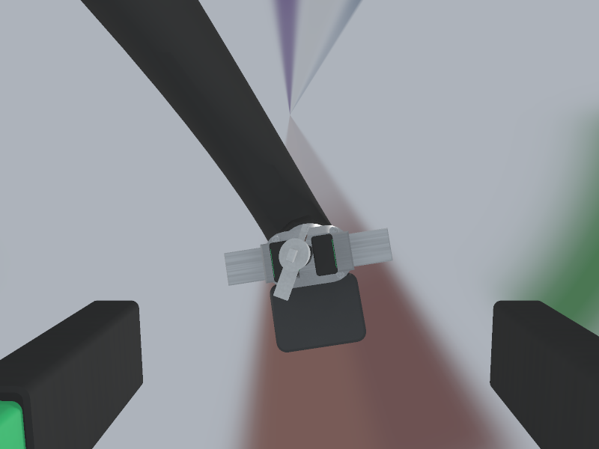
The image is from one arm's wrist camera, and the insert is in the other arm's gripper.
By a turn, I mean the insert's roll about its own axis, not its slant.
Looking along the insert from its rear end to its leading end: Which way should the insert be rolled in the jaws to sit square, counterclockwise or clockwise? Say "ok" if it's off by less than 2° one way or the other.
Clockwise
